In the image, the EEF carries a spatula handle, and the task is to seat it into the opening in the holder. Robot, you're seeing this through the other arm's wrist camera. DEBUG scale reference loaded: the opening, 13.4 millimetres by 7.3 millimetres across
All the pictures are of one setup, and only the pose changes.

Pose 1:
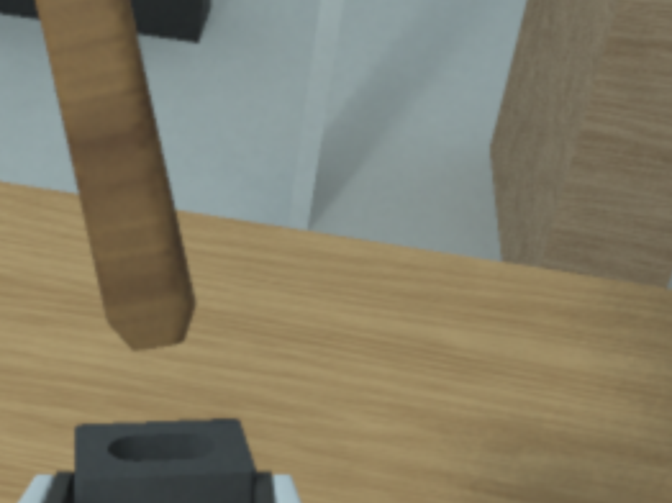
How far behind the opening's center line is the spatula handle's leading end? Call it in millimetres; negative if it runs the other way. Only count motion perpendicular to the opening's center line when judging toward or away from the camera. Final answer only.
0.7

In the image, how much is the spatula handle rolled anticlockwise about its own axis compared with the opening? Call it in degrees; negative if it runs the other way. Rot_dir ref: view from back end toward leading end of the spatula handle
-21

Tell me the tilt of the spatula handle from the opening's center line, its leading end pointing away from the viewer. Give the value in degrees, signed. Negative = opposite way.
-5
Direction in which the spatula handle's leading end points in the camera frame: [0.21, 0.98, 0.02]
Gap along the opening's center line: 12.8 mm

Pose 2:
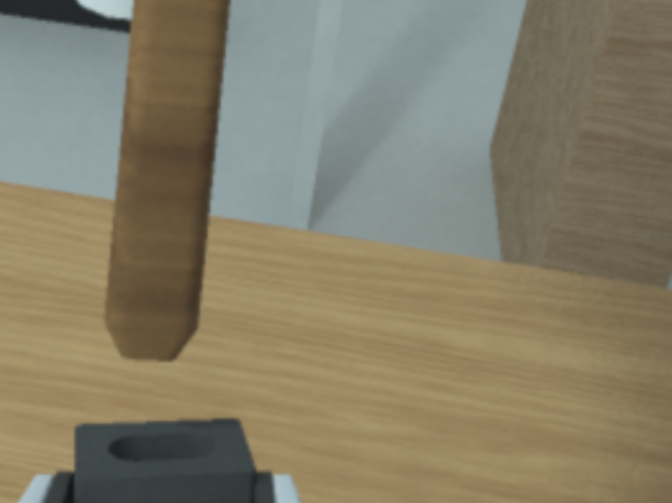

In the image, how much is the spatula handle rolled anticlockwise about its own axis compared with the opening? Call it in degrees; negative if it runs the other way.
-1

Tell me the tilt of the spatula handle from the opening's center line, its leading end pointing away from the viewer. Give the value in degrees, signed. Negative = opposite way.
-1
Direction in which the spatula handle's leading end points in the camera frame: [-0.10, 0.99, 0.08]
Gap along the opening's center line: 11.6 mm

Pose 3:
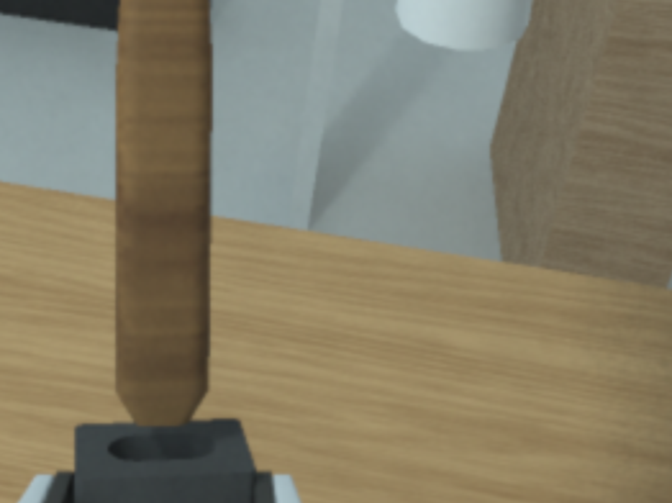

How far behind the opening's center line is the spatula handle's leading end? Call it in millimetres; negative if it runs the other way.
0.0

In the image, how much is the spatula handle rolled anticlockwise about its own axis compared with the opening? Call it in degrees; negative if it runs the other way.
0

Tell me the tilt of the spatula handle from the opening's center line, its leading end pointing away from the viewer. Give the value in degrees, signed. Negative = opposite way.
0
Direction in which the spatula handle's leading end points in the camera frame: [-0.01, 1.00, 0.10]
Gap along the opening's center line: 3.4 mm

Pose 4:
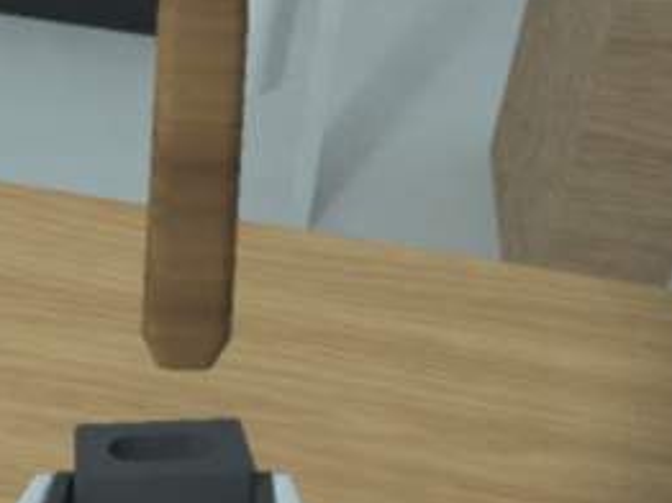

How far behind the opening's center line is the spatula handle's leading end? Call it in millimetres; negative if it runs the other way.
5.0

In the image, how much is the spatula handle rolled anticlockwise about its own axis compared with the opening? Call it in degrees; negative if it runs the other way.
1

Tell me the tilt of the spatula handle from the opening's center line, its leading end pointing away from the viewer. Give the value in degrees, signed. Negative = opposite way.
-4
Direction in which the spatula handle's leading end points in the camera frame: [-0.05, 1.00, 0.02]
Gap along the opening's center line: 8.4 mm

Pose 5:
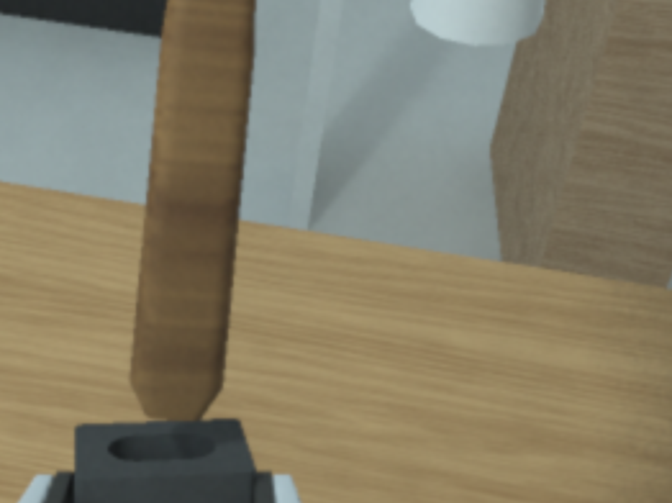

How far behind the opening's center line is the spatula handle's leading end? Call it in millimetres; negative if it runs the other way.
-1.2

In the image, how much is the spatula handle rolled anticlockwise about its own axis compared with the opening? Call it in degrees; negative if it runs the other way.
1

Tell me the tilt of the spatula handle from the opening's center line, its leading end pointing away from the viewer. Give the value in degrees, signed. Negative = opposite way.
-4
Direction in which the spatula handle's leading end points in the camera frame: [-0.09, 1.00, 0.02]
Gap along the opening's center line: 4.5 mm

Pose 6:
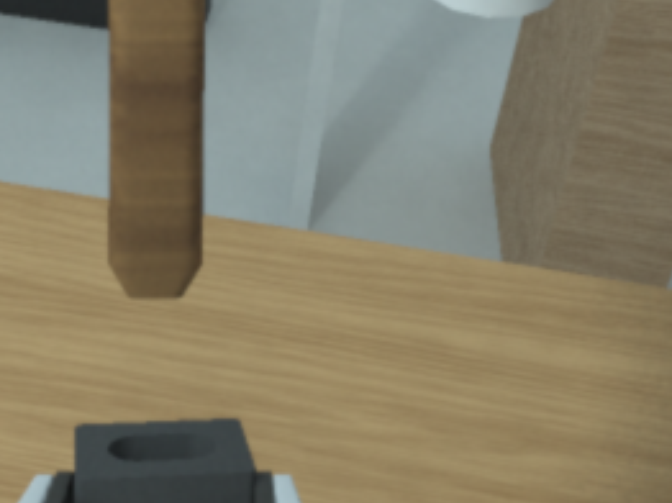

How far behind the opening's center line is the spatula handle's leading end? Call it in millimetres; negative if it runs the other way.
1.4

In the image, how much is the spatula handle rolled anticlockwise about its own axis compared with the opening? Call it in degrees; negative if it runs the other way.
-2

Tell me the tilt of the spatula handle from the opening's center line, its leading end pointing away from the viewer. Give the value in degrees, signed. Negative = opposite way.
0
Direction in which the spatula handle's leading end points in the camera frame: [-0.01, 1.00, 0.10]
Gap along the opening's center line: 18.8 mm

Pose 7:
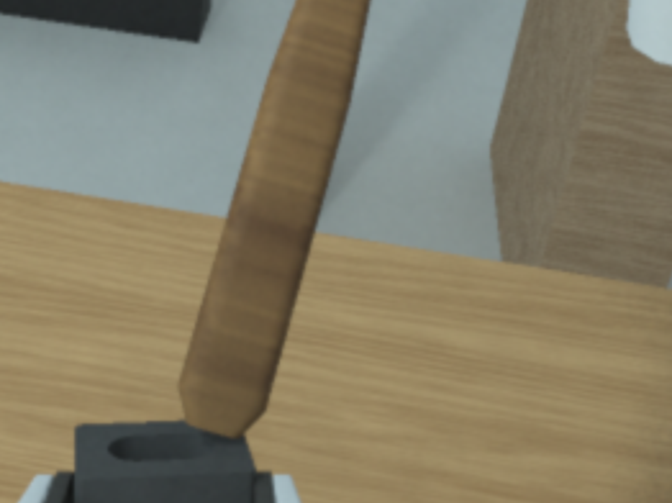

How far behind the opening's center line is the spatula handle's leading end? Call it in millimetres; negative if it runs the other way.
1.0

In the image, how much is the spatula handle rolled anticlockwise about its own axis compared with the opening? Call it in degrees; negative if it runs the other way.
-1

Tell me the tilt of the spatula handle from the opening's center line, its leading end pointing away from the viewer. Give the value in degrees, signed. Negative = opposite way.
-16
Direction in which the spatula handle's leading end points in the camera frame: [-0.28, 0.94, -0.18]
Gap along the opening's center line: 1.7 mm

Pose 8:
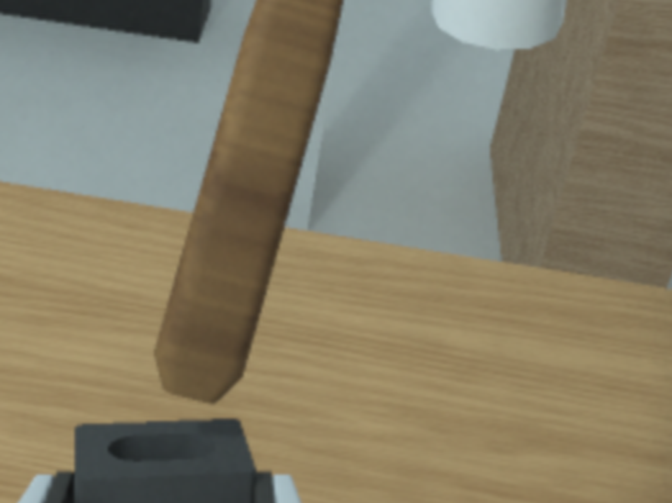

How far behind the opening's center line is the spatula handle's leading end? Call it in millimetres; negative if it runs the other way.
0.5

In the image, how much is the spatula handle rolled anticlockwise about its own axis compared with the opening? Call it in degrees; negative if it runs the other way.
0

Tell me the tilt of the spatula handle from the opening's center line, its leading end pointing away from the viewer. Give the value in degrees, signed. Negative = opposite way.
-7
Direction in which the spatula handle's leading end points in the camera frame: [-0.27, 0.96, -0.04]
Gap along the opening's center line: 6.4 mm
